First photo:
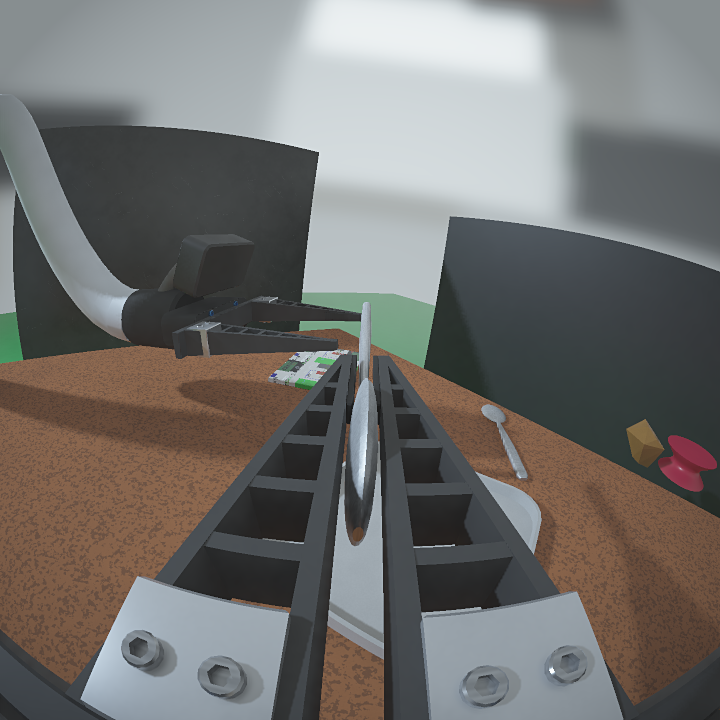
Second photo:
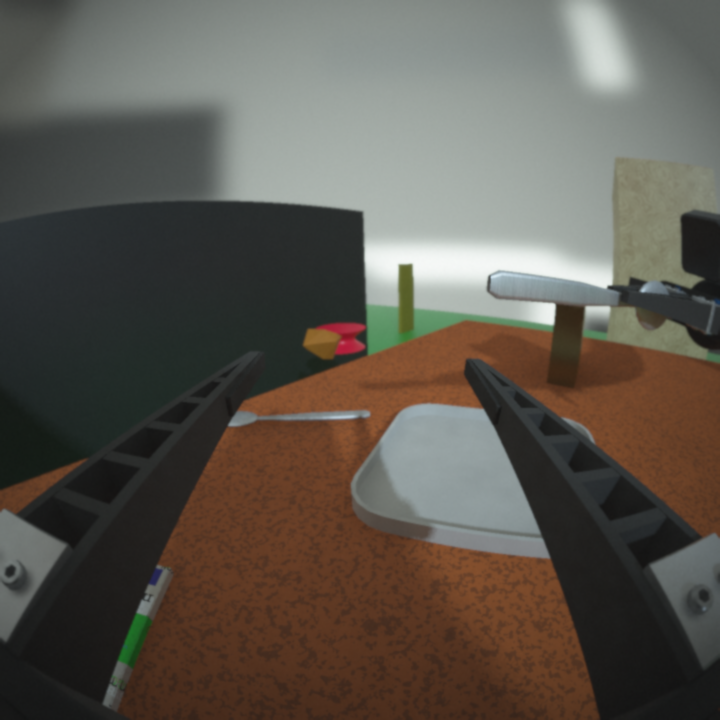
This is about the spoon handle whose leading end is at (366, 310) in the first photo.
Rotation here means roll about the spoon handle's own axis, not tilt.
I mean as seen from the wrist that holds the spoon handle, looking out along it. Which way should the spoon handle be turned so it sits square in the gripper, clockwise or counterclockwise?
counterclockwise

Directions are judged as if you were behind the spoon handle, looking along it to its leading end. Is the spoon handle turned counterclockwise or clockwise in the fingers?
clockwise

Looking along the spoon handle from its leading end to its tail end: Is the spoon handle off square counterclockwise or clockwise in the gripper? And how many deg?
counterclockwise, 4 deg
